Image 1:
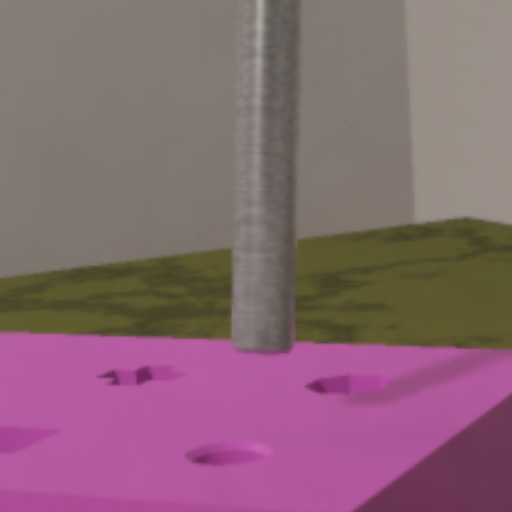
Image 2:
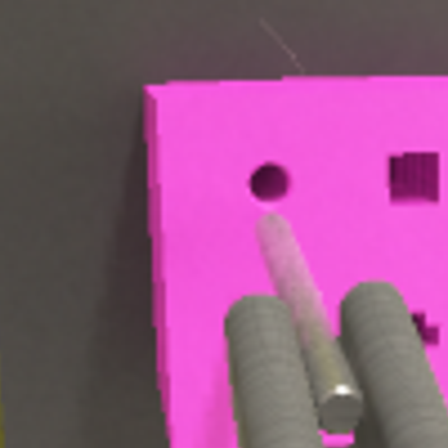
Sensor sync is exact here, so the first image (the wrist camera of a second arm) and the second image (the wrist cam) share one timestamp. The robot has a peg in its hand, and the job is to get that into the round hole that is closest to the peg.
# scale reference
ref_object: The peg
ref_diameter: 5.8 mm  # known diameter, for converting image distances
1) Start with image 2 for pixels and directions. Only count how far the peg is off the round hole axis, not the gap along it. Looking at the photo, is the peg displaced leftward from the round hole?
Yes
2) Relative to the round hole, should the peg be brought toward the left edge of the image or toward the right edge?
It should be brought toward the right edge.
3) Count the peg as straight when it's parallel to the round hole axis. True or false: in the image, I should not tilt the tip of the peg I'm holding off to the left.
False
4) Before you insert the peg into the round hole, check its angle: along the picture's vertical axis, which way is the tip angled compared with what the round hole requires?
Up
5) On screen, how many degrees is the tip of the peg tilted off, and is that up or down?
8°, up
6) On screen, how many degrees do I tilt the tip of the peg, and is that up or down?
8°, down
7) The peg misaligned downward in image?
Yes
